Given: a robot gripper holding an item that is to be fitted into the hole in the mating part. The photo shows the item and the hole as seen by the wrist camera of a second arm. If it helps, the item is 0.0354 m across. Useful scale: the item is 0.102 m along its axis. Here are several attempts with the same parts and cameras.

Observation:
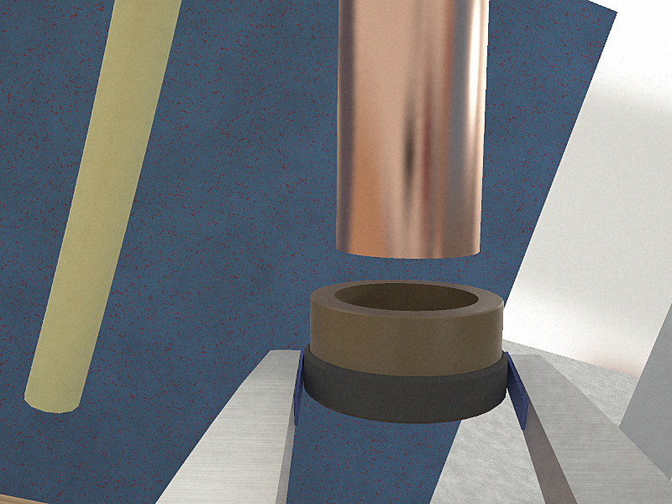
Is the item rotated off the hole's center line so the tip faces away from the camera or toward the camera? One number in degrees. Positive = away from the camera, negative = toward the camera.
0
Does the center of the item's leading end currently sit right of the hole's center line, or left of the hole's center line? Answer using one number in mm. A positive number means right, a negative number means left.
0
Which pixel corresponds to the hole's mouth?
(405, 295)
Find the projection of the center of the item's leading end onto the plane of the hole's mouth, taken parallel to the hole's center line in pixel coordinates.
(405, 295)
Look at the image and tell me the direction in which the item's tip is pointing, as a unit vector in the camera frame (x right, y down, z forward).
[-0.01, 0.99, 0.13]

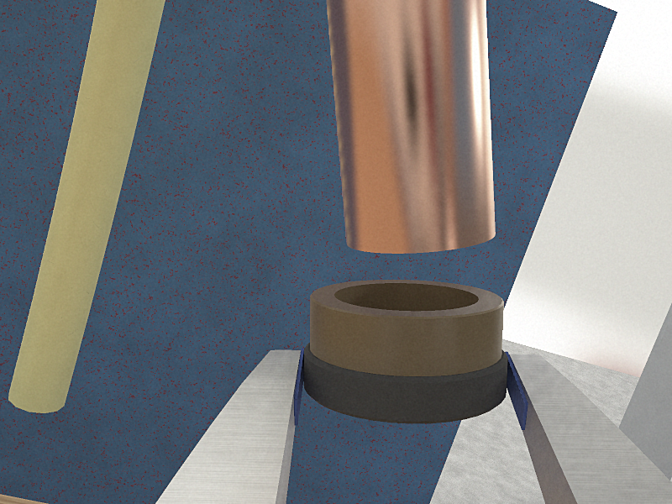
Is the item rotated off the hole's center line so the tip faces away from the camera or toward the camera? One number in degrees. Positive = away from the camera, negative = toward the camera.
4
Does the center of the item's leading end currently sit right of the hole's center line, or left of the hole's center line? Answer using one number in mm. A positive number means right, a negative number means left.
3
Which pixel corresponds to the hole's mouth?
(405, 295)
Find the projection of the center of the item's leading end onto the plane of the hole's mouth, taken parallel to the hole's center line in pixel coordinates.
(418, 300)
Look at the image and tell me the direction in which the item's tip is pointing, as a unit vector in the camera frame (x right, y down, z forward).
[0.08, 0.98, 0.20]

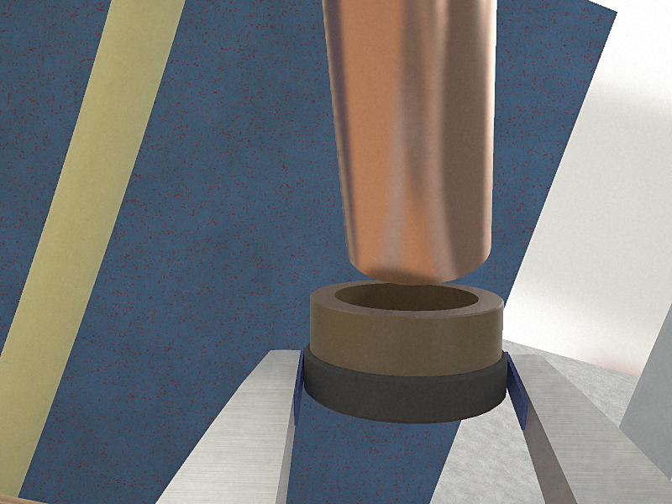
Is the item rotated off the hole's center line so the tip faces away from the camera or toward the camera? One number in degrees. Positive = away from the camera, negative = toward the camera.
24
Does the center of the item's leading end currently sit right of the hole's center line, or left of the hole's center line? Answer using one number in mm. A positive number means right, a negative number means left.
3
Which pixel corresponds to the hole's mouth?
(405, 295)
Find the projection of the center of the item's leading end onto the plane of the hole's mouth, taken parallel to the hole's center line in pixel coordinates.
(416, 296)
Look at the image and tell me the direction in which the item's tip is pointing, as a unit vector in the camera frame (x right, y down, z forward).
[0.09, 0.85, 0.52]

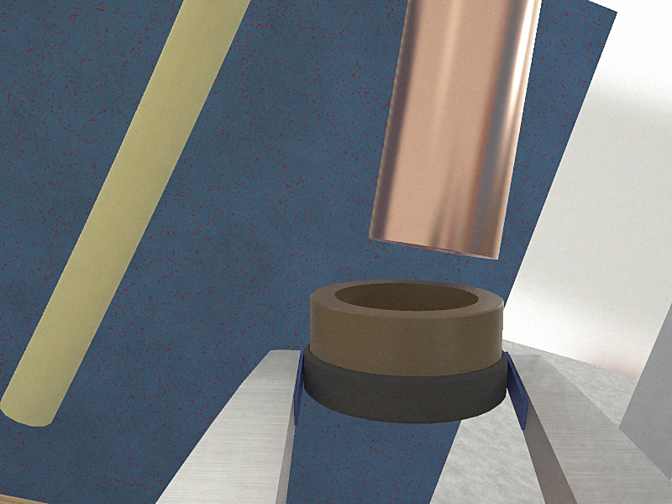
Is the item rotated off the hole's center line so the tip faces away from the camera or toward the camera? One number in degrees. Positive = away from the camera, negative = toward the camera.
-9
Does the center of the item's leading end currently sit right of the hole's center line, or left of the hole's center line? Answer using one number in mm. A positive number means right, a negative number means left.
6
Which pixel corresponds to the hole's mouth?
(405, 295)
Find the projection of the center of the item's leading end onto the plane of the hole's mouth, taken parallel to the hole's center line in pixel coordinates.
(431, 284)
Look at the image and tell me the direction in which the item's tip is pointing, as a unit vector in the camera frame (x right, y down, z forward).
[-0.17, 0.99, 0.00]
